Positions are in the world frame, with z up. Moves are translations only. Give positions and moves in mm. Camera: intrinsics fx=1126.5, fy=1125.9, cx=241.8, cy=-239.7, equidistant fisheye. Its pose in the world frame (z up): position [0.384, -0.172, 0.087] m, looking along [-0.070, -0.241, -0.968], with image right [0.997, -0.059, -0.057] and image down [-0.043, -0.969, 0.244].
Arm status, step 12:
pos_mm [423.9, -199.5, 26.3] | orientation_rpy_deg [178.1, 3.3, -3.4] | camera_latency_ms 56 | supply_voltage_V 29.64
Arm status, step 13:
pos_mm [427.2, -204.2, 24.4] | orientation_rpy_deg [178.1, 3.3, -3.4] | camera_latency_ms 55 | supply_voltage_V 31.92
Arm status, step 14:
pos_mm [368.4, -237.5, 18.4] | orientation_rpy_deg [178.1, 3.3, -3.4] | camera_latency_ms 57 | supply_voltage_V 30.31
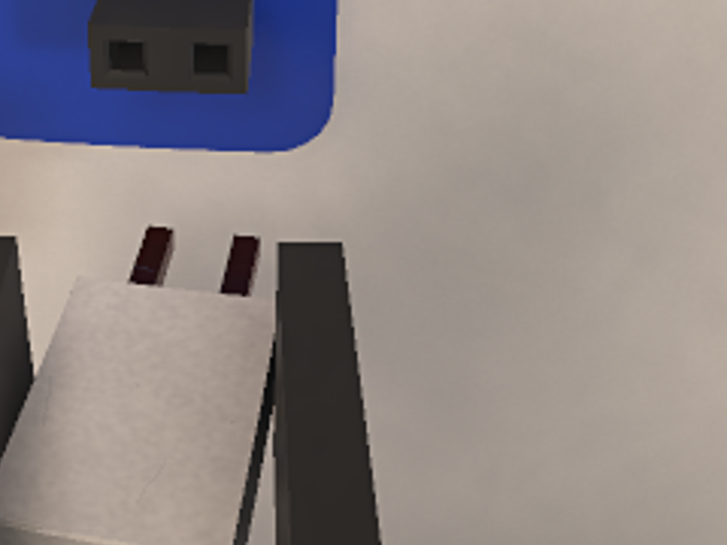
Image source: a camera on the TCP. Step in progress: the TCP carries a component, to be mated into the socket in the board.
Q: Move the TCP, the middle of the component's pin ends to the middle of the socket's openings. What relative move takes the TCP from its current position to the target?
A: [-3.2, 14.1, -9.8]
